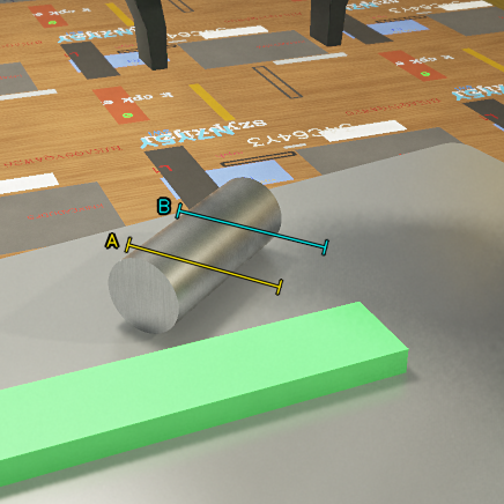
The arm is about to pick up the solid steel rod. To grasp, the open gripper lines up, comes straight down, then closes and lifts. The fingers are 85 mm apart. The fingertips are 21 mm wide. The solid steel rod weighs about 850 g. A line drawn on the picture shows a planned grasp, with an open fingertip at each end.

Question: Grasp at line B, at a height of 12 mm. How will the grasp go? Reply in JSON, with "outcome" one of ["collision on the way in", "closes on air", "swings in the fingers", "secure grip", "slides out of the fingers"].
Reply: {"outcome": "swings in the fingers"}
